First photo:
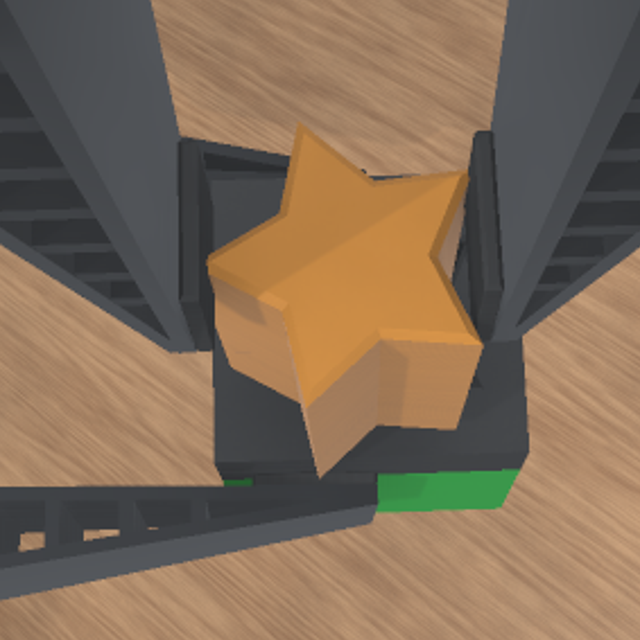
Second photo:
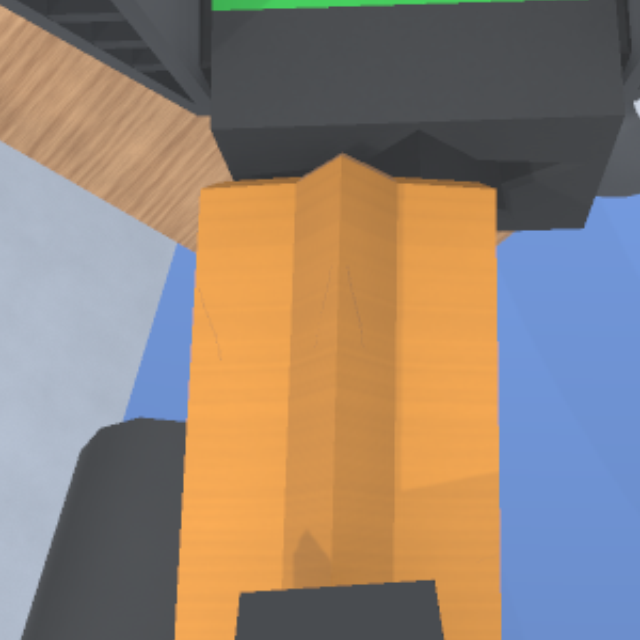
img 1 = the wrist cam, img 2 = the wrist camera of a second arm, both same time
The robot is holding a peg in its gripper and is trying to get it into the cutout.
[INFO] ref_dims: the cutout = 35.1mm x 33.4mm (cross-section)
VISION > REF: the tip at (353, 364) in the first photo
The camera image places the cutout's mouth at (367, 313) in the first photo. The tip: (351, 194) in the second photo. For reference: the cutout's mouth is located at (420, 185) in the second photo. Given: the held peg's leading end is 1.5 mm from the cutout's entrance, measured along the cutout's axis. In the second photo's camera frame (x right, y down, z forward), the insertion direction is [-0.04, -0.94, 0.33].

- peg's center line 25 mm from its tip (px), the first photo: (352, 320)
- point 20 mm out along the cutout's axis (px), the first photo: (367, 269)
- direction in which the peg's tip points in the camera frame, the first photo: [-0.03, 0.23, 0.97]
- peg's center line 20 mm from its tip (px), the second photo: (347, 367)
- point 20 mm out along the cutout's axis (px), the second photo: (426, 354)
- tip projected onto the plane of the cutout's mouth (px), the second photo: (350, 182)
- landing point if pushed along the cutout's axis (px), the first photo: (353, 367)
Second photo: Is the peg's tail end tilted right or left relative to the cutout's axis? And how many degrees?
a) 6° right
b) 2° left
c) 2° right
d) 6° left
b
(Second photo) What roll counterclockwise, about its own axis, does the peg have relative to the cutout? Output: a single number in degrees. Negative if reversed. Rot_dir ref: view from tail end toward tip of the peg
0
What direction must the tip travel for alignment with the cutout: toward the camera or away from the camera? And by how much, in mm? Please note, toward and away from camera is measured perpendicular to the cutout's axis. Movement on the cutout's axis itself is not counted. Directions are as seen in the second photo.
away, 2.0 mm
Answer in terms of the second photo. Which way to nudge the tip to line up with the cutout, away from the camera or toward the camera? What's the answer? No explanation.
away
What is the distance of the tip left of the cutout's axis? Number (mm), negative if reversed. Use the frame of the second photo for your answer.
8.1
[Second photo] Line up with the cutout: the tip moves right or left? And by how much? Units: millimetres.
right, 8.1 mm
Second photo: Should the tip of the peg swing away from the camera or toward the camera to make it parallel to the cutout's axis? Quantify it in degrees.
0°
